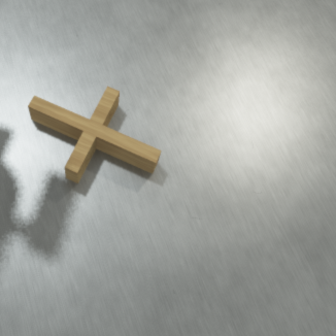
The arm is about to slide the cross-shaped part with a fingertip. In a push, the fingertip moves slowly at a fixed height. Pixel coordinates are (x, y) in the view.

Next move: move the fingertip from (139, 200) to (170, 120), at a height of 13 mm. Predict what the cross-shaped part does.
It slides, and turns counterclockwise by about 45° (seen from above).

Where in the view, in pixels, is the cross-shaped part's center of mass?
(93, 134)

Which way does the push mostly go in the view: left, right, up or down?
up
